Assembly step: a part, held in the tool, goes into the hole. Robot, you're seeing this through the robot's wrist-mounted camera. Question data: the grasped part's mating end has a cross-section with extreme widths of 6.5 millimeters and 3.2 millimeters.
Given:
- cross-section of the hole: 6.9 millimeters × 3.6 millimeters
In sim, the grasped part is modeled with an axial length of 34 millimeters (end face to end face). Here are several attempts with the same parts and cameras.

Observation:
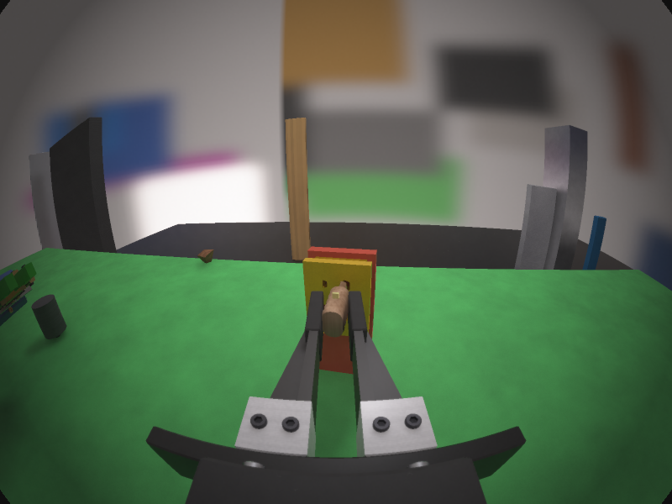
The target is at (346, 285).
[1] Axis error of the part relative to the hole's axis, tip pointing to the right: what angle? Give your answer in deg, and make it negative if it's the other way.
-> -4
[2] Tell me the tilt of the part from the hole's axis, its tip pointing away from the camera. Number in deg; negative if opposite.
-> -2
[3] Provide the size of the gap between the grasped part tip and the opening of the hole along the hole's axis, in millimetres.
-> 1.0

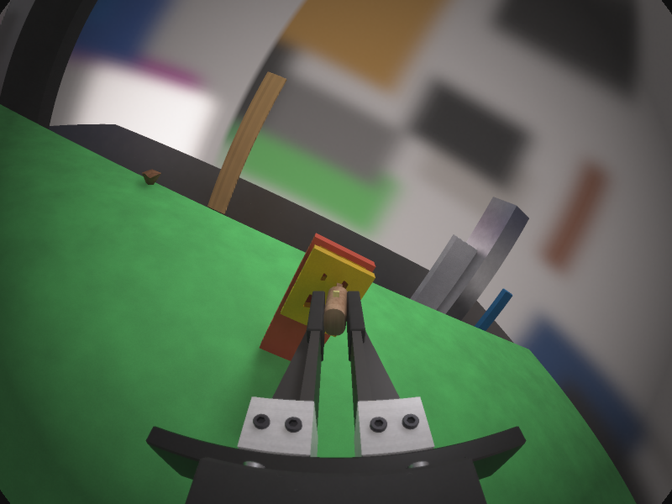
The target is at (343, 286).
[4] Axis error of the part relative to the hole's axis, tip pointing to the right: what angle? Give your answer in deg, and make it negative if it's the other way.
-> +5
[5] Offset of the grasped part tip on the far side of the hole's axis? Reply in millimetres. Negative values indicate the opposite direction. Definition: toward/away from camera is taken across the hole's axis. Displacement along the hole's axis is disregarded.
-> -0.7
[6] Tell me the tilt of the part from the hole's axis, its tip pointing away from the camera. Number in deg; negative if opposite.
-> +2
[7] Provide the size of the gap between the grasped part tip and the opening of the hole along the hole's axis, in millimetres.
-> 2.7

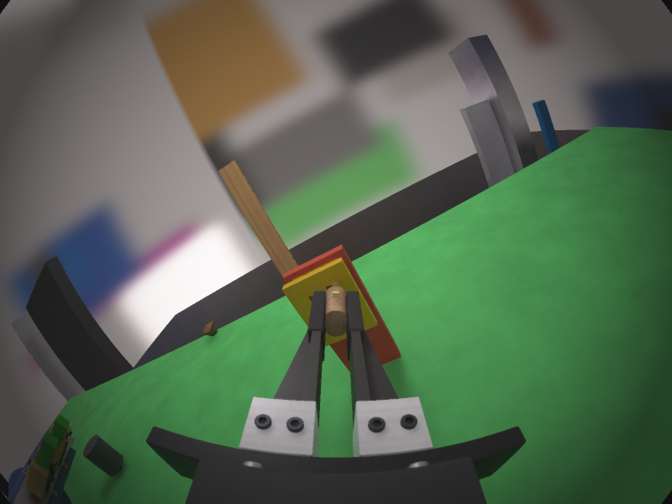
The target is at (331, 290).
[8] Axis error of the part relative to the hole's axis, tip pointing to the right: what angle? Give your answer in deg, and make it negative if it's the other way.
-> 0
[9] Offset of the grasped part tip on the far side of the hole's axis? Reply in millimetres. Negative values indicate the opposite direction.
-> -2.4
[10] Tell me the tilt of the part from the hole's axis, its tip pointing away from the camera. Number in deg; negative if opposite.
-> 0
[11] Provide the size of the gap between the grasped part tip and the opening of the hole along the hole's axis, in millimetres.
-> 0.4

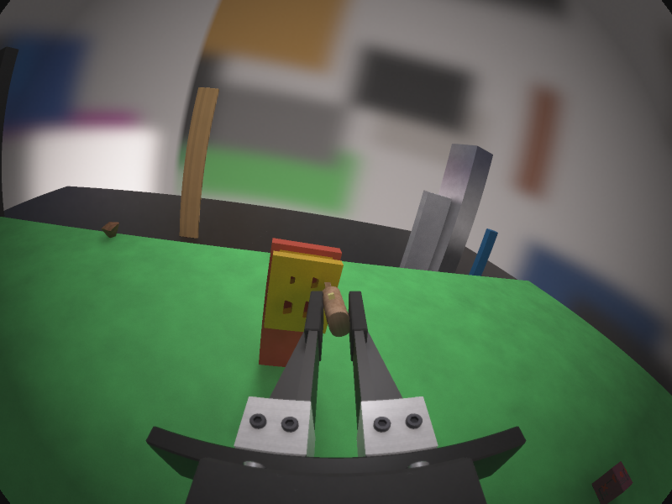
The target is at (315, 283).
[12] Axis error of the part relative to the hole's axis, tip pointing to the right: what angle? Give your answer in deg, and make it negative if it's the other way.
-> 0
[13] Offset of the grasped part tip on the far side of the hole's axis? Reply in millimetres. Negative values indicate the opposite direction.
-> +3.3
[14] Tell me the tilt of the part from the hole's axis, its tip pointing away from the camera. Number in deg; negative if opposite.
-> 0
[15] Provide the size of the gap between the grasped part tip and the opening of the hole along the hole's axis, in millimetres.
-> 1.0

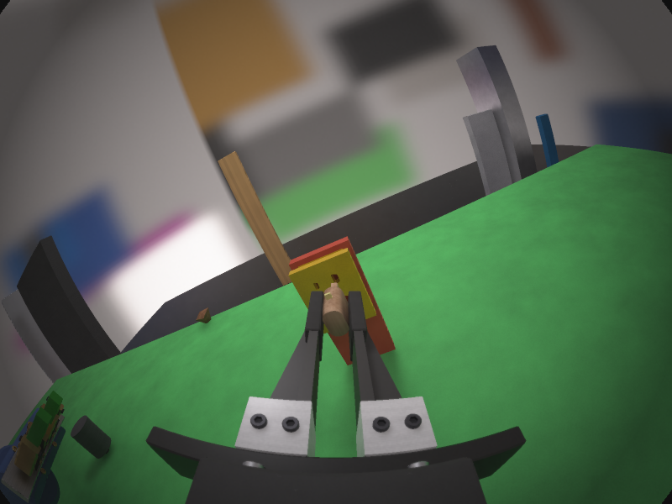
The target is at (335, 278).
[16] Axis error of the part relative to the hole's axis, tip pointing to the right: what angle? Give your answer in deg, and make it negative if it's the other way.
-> 0
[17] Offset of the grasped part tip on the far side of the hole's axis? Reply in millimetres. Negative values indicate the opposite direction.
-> +0.1
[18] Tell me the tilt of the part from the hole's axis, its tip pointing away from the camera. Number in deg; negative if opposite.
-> 0
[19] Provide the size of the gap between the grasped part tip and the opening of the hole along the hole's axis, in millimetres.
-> 9.7

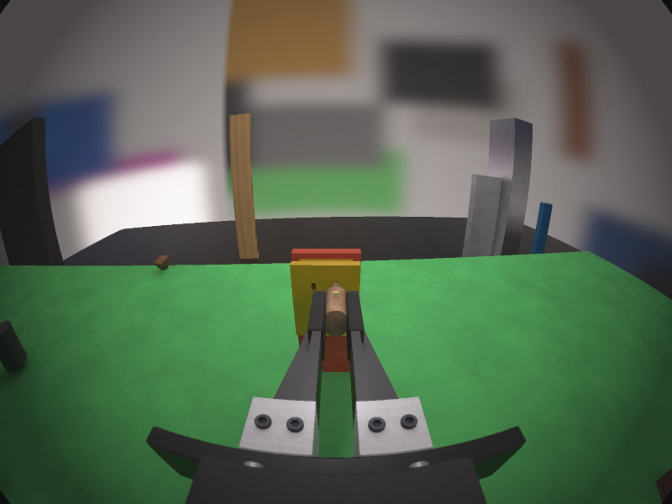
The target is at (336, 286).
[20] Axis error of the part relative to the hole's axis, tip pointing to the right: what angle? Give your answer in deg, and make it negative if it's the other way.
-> 0
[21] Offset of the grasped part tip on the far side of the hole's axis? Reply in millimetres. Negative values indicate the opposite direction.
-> 0.0
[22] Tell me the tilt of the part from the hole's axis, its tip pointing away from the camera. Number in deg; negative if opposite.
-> 0
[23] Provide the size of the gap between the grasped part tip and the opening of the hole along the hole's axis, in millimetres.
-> 0.2

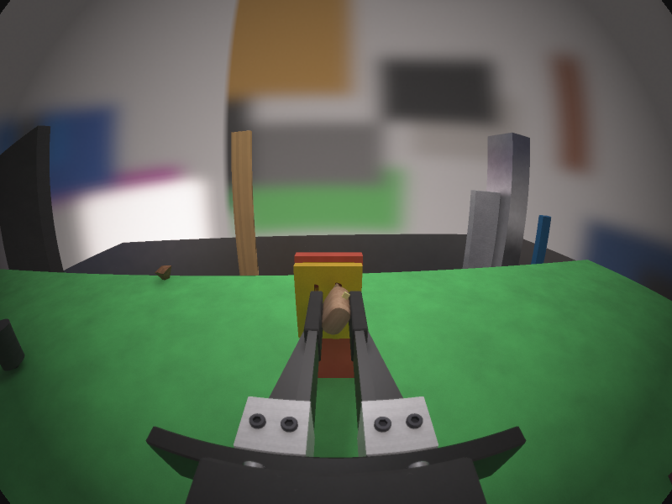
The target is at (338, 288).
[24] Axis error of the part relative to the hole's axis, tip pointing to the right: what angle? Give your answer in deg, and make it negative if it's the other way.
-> 0
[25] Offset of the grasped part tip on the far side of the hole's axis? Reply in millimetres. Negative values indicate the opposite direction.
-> -0.5
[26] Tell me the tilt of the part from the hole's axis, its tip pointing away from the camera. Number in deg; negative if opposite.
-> 0
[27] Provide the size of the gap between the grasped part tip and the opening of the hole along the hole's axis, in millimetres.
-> 2.0

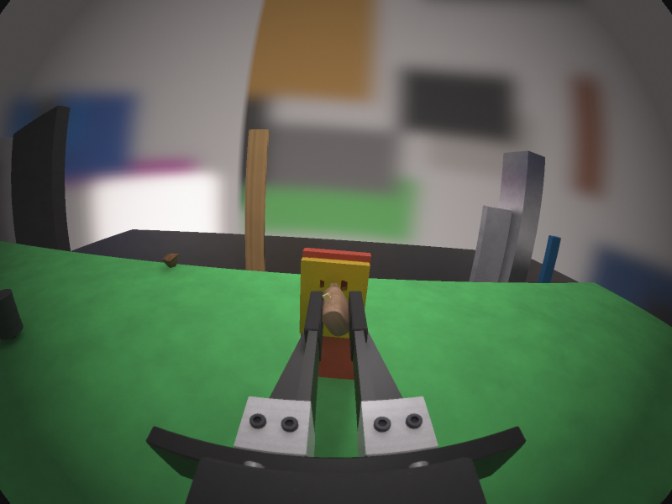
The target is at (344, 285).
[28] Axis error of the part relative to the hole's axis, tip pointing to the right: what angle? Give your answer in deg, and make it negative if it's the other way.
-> -3
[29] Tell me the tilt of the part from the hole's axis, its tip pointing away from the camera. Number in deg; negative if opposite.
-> -5
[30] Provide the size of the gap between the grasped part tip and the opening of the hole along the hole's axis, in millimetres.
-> 2.3
